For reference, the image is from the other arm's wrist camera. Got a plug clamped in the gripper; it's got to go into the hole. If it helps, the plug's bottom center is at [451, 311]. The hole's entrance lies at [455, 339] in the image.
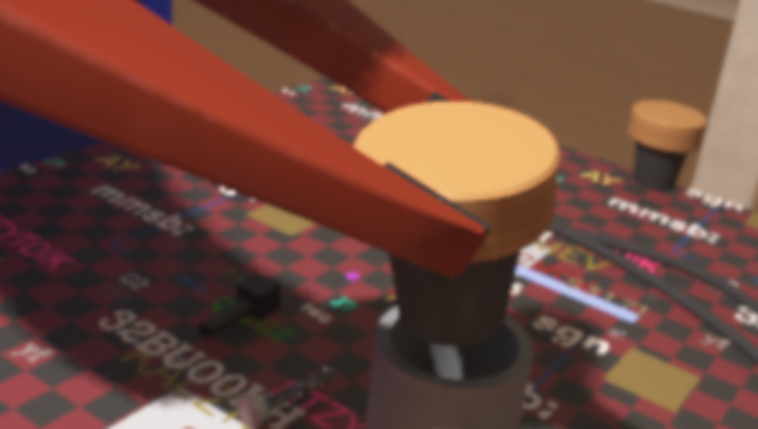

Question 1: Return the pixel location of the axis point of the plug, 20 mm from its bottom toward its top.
[454, 241]
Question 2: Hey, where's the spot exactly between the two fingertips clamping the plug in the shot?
[492, 203]
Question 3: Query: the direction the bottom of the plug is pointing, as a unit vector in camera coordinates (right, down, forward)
[-0.03, 0.86, 0.51]
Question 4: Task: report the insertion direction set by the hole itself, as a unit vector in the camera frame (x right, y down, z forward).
[-0.12, 0.90, 0.42]
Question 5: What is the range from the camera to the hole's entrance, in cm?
22.5 cm
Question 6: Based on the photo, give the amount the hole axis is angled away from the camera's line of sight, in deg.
56
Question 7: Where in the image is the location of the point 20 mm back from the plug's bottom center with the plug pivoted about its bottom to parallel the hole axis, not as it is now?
[462, 237]
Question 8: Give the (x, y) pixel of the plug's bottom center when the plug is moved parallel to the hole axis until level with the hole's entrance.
[447, 344]
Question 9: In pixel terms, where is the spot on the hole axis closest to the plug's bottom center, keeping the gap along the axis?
[459, 307]
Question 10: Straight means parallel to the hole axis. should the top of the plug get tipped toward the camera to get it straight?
no
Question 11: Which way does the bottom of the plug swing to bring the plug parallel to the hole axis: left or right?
left
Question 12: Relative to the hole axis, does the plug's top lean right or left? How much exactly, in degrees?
5° left
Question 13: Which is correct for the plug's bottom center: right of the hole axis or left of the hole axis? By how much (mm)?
2 mm left
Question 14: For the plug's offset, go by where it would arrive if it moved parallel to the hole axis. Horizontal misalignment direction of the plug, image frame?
left
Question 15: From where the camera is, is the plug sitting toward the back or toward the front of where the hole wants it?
front
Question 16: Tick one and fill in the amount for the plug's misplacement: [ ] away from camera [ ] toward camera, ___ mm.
Toward camera, 2 mm
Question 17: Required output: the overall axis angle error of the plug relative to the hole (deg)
8
